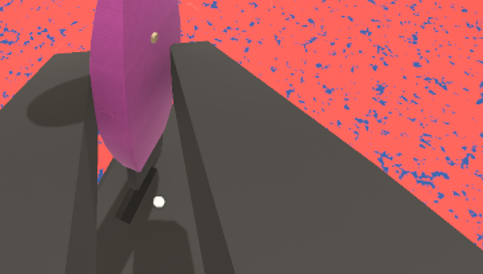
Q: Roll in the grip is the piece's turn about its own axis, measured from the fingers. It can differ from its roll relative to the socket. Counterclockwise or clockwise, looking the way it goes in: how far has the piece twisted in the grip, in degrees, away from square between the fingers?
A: clockwise, 31 degrees

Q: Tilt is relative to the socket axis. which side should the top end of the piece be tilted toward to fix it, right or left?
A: right

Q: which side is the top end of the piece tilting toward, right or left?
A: left

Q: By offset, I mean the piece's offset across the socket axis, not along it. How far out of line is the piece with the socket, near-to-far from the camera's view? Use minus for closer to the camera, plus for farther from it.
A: +5.2 mm

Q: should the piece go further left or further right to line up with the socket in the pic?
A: further left

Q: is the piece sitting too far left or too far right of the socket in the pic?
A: too far right

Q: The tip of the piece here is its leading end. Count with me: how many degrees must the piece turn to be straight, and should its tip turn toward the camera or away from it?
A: 2 degrees, away from the camera.

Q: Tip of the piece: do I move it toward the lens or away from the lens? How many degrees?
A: Away from the lens, 2°

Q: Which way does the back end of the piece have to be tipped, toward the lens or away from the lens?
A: Toward the lens

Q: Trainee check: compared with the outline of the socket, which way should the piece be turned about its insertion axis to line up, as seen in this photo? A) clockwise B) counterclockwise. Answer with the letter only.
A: B

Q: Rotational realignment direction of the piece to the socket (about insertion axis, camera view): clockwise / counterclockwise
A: counterclockwise

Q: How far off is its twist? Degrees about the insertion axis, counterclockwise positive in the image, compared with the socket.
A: -2
